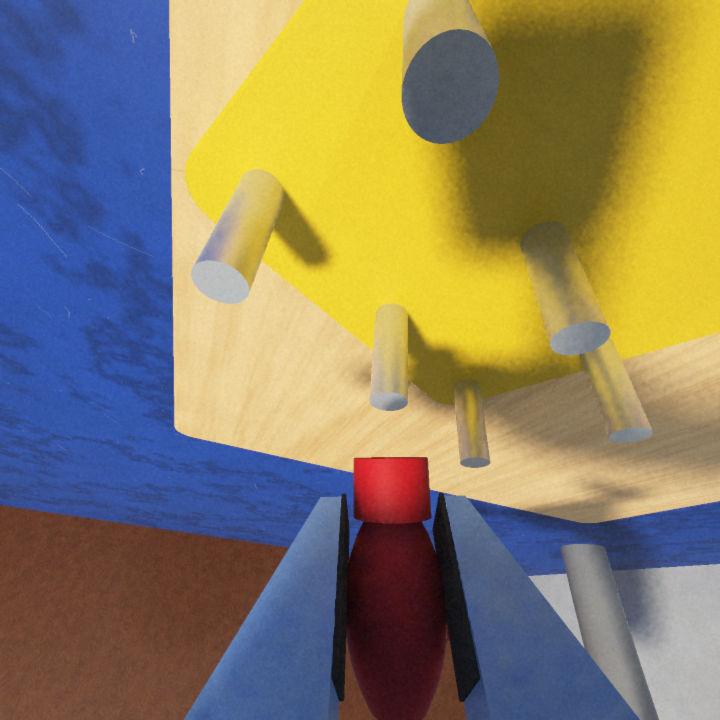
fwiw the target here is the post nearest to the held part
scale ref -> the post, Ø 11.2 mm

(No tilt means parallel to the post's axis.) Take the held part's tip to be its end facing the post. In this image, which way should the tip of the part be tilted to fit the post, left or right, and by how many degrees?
Right, 3.7 degrees
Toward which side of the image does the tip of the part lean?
Left
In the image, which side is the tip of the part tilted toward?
Left
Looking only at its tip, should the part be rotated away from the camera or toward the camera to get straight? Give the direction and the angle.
Away from the camera, 20.9°
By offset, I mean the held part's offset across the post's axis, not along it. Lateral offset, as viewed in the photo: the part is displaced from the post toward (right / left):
Right
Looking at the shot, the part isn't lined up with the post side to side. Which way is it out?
Right
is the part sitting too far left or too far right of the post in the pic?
too far right
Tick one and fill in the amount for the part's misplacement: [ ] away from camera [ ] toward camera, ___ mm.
Toward camera, 10 mm
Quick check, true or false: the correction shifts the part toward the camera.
False
